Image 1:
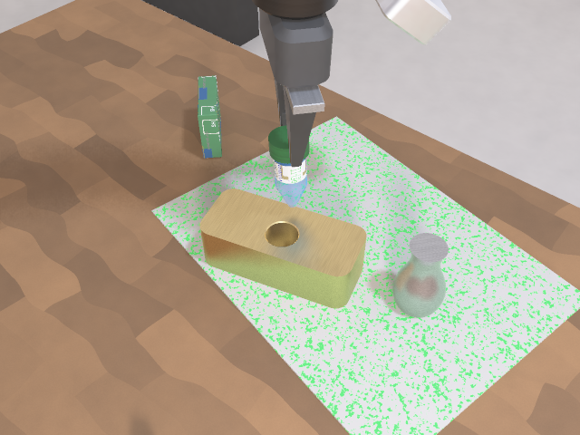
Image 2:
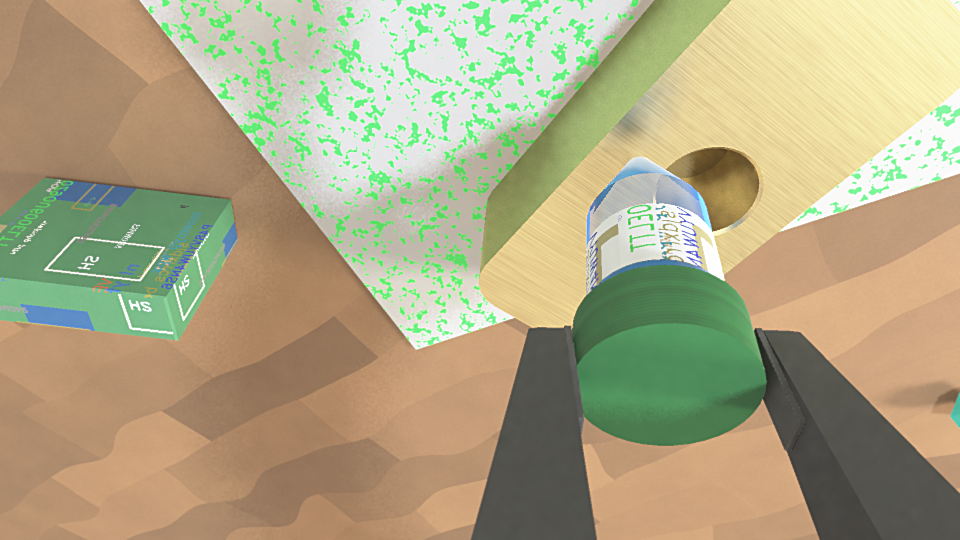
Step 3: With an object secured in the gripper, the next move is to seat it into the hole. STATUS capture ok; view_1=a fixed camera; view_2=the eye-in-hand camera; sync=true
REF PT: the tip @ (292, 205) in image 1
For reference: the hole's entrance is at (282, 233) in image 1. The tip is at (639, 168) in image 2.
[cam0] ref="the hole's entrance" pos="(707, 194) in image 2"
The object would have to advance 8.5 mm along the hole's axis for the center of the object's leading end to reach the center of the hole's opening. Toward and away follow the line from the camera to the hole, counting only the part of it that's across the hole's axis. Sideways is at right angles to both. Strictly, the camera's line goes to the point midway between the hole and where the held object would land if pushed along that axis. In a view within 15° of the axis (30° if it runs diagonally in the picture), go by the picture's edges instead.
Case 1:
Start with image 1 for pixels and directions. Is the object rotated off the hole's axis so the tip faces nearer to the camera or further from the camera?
Nearer
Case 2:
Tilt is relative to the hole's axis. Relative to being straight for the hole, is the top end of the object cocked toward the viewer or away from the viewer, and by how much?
Away from the viewer, 3°
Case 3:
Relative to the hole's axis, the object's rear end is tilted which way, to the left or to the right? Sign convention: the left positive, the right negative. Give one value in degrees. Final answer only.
+2
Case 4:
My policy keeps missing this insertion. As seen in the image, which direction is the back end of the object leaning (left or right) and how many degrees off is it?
Left, 2 degrees
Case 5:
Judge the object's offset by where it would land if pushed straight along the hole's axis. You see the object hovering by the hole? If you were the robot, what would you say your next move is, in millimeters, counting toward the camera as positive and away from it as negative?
+20.4 mm
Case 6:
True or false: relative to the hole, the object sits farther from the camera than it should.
True
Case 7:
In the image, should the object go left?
Yes
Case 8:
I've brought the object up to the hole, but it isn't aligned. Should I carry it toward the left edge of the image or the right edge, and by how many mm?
The left edge, 7.9 mm
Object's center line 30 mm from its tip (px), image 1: (290, 173)
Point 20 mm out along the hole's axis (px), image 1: (281, 214)
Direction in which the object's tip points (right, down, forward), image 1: [0.04, 0.73, 0.69]
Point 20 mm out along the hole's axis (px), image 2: (727, 245)
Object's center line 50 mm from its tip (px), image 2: (659, 335)
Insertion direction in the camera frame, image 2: [0.06, -0.63, 0.77]
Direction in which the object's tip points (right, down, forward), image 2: [0.12, -0.64, 0.76]
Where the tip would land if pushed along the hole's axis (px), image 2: (634, 148)
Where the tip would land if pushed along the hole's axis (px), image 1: (292, 213)
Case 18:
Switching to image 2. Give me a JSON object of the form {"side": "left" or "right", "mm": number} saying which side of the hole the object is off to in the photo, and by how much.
{"side": "left", "mm": 12.1}
